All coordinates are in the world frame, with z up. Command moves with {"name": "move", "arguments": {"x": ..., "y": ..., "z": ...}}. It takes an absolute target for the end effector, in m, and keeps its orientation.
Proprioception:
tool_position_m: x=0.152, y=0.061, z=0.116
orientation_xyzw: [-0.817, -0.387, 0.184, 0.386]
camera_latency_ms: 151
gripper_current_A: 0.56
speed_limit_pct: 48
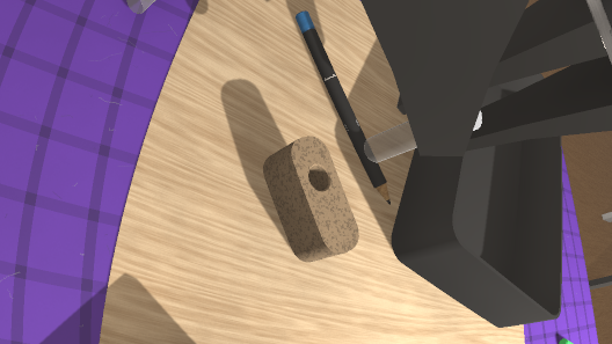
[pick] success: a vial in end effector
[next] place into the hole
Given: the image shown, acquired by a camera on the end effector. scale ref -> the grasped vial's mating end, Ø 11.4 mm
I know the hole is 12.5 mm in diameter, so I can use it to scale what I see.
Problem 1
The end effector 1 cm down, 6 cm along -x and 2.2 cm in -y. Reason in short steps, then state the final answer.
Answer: Now at x=0.152, y=0.061, z=0.116
Move by x=-0.060, y=-0.022, z=-0.010
x: 0.152 - 0.060 = 0.092
y: 0.061 - 0.022 = 0.039
z: 0.116 - 0.010 = 0.106
Final answer: {"name": "move", "arguments": {"x": 0.092, "y": 0.039, "z": 0.106}}
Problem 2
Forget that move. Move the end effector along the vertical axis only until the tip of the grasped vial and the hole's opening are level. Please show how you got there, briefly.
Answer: Now at x=0.152, y=0.061, z=0.116
Move by x=0.000, y=0.000, z=-0.035
x: 0.152 + 0.000 = 0.152
y: 0.061 + 0.000 = 0.061
z: 0.116 - 0.035 = 0.081
Final answer: {"name": "move", "arguments": {"x": 0.152, "y": 0.061, "z": 0.081}}
